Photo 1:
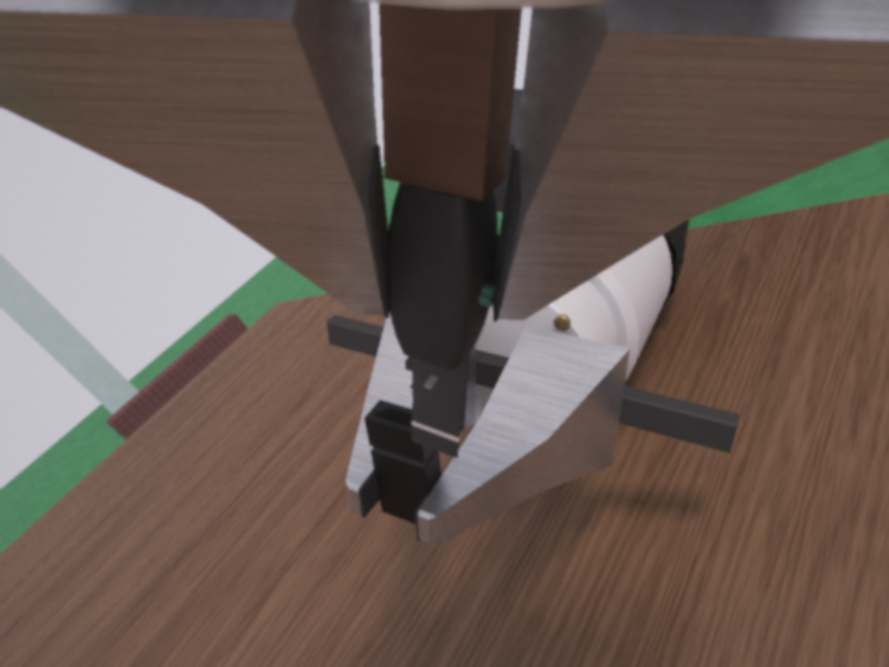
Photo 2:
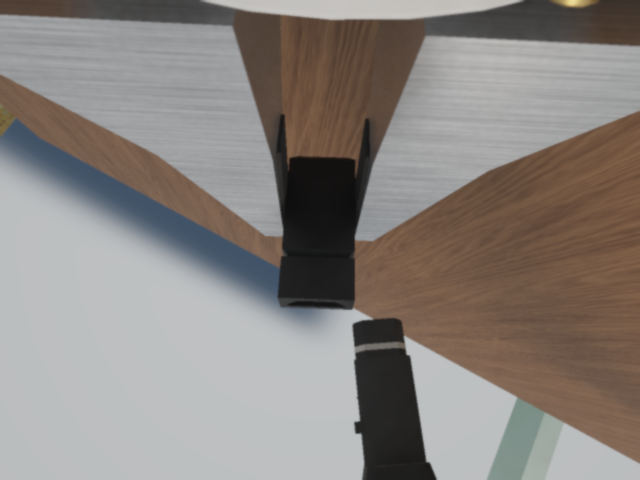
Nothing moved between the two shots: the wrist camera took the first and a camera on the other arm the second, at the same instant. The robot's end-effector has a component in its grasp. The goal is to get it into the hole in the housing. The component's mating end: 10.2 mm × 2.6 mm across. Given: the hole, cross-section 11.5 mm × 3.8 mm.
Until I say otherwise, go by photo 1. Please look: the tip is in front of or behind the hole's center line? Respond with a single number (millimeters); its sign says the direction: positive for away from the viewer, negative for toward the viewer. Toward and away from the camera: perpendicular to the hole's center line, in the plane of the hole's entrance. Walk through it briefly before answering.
Photo 1: tip at (437, 445), hole at (399, 416)
Photo 2: tip at (377, 320), hole at (316, 304)
Let g be the gap along the axis, d the offset away from photo 1's camera, and s the offset to the right in photo 1
s ≈ 7.1 mm
In photo 1 it looks -7.0 mm out along the axis: 0.75 g + 0.66 d - 0.02 s = -7.0
In photo 2 it looks 2.7 mm out along the axis: 0.96 g - 0.22 d - 0.16 s = 2.7
Solving: g = 1.3 mm, d = -11.8 mm
So: -11.8
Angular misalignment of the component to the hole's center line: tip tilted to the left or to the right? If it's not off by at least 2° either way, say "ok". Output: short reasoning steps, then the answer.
Tip at (437, 445)
50 mm back along its center line: (444, 219)
If it were straight, that would be at (412, 212)
The difference has a component of 29.4 px to the right
At about 6.52 px/mm, that's 29.4 / 6.52 = 4.5 mm
Its tail end leans asin(4.5 / 50) = 5° that way, so its tip points to the left
So: Left
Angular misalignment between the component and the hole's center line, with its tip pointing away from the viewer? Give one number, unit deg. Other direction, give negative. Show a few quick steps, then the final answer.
Tip at (437, 445)
50 mm back along its center line: (444, 219)
If it were straight, that would be at (412, 212)
The difference has a component of 8.1 px toward the viewer
At about 2.58 px/mm, that's 8.1 / 2.58 = 3.1 mm
Its tail end leans asin(3.1 / 50) = 4° that way, so its tip points away from the viewer
So: 4
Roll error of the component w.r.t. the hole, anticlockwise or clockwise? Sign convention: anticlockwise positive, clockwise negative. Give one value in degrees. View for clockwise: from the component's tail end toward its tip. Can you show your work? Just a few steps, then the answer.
Across its tip, its midline runs from (416, 437) to (458, 453)
Matched to the hole, that would run from (416, 437) to (458, 454)
So it's rolled about 1° anticlockwise
So: 1
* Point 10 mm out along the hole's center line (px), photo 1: (394, 380)
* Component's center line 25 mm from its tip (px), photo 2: (394, 458)
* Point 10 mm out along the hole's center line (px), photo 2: (313, 357)
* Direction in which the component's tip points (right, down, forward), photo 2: [-0.07, -0.91, 0.41]
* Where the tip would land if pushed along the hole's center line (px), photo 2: (377, 314)
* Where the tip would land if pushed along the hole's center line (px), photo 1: (437, 450)
